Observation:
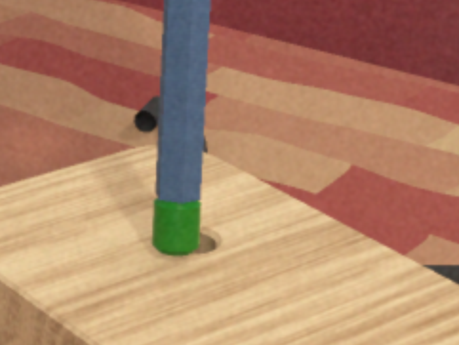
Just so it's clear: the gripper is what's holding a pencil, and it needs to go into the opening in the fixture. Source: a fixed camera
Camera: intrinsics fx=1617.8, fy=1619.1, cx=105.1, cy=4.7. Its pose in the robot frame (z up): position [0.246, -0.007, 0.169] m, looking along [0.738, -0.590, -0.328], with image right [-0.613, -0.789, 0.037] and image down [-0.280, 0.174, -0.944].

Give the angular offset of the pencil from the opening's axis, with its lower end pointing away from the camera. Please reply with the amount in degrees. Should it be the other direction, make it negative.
-10

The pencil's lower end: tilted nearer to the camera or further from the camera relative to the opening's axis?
nearer

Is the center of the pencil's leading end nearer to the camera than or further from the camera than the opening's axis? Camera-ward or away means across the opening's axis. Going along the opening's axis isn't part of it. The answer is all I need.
nearer

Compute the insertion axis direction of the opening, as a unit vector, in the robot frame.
[0.00, 0.00, -1.00]
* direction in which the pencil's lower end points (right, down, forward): [-0.04, 0.99, 0.16]

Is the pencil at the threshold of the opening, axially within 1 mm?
yes

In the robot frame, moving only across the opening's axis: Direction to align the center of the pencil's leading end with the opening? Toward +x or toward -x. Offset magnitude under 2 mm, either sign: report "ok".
+x

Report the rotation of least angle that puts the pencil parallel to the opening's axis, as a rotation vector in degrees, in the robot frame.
[-6, -8, 0]
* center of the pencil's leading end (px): (175, 250)

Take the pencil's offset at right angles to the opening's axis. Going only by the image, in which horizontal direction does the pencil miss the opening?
Leftward

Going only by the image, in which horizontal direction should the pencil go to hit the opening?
Rightward
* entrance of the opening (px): (189, 238)

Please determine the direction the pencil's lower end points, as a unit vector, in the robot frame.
[-0.13, 0.10, -0.99]
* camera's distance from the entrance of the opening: 26.0 cm
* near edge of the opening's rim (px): (188, 251)
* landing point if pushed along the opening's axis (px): (175, 254)
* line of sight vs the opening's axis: 63 deg

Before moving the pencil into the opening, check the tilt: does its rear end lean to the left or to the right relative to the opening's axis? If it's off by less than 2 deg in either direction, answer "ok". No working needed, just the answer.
ok
